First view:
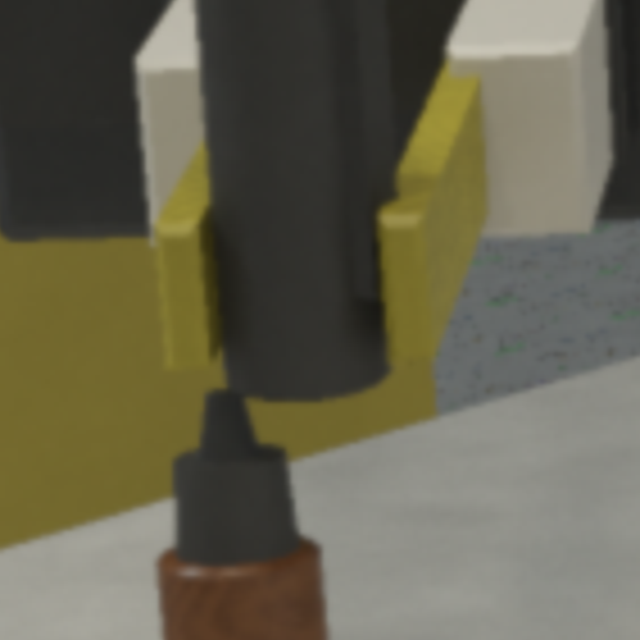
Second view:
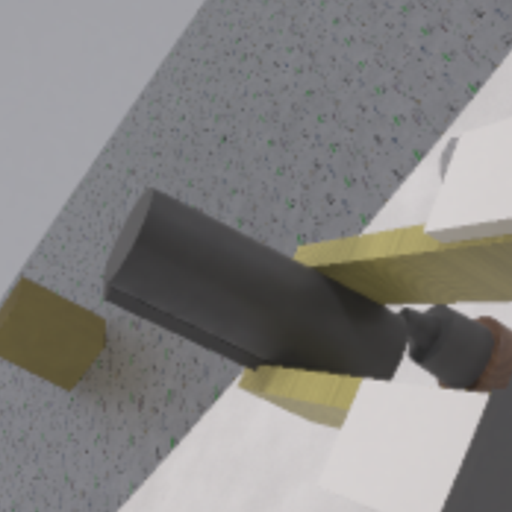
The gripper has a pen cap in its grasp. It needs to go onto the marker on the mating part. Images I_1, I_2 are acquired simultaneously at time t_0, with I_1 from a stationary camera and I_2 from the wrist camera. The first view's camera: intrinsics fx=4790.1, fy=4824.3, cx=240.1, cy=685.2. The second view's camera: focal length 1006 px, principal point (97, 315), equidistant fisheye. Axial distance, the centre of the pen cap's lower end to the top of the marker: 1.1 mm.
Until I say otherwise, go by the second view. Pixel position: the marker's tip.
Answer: (402, 316)
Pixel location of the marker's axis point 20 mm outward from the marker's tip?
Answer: (315, 264)
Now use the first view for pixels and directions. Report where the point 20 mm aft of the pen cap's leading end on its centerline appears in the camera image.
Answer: (294, 189)
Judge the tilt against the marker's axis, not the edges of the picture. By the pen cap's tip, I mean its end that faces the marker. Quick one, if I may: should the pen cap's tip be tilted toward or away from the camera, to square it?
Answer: Toward
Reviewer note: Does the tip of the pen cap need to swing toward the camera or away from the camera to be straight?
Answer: The tip needs to swing 7° toward the camera.
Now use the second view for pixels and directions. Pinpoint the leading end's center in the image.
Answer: (378, 359)
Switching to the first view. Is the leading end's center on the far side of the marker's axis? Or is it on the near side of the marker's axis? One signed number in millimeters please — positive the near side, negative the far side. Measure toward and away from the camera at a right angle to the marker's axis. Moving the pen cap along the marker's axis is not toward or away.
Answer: 1.1
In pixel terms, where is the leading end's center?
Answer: (308, 376)
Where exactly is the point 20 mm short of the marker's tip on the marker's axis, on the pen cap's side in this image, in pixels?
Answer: (207, 200)
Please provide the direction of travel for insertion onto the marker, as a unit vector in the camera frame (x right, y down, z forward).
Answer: [0.08, 0.96, 0.26]
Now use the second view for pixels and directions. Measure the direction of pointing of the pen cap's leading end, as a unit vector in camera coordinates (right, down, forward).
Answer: [0.89, 0.42, 0.17]
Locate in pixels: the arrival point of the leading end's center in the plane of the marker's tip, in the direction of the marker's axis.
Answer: (383, 362)
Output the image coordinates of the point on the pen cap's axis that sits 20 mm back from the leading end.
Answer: (282, 311)
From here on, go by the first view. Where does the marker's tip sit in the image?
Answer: (224, 391)
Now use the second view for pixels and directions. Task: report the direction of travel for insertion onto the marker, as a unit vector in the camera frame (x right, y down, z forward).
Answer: [0.85, 0.44, 0.28]
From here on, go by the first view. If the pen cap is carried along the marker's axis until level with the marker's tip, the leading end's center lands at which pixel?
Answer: (309, 386)
